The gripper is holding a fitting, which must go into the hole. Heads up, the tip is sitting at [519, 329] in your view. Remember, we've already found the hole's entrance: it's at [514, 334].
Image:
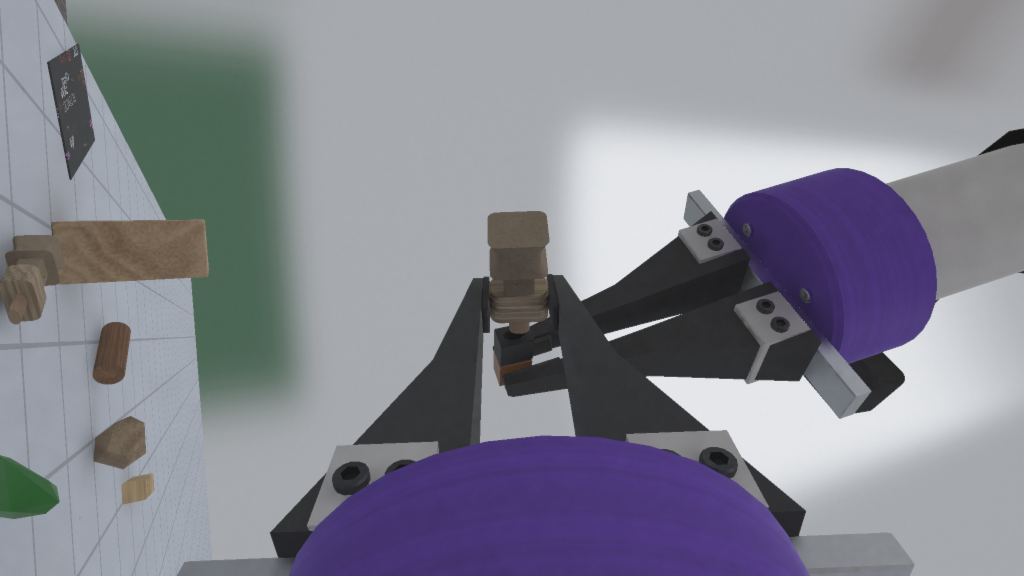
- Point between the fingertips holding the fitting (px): [518, 286]
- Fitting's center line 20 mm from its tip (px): [518, 288]
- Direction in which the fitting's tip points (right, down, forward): [0.02, 0.67, 0.74]
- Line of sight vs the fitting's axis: 38 deg
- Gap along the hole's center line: 3 mm
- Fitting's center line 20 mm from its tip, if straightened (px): [522, 287]
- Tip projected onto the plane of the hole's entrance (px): [519, 335]

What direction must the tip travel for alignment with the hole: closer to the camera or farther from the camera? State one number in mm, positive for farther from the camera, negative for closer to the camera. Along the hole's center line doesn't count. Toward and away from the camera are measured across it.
0

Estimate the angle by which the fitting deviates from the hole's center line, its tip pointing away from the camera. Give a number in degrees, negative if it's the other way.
+1

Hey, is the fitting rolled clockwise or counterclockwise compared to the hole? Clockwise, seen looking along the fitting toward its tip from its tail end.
Clockwise

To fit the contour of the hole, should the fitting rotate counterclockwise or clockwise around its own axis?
Counterclockwise
